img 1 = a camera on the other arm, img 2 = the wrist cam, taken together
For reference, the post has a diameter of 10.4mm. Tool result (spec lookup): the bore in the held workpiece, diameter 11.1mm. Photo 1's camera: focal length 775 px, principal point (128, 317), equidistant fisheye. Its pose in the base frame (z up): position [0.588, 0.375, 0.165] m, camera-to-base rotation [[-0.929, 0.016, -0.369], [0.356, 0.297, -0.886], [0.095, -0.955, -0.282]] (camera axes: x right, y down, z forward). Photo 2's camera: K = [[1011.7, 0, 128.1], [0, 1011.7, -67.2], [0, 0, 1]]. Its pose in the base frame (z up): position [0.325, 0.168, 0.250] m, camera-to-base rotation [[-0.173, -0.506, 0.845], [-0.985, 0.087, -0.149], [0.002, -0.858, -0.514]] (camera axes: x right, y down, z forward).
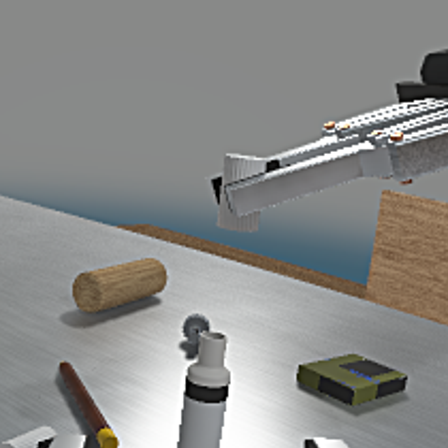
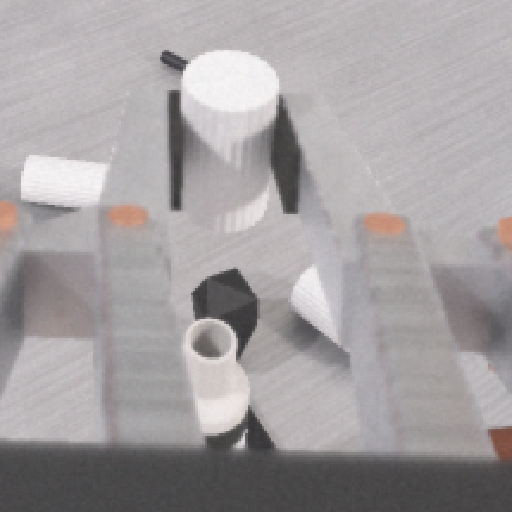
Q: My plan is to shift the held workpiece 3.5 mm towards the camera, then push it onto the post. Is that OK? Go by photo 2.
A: No. That move goes the wrong way. Shift the held workpiece 3.5 mm away from the camera. Then push it straight on.
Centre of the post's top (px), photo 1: (213, 335)
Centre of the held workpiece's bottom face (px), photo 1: (237, 227)
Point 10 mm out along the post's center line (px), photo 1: (217, 310)
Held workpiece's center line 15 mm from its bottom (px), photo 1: (242, 187)
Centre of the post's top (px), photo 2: (210, 339)
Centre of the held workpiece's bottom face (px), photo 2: (222, 199)
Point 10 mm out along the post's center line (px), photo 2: (212, 305)
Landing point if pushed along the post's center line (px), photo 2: (211, 355)
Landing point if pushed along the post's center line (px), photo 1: (222, 335)
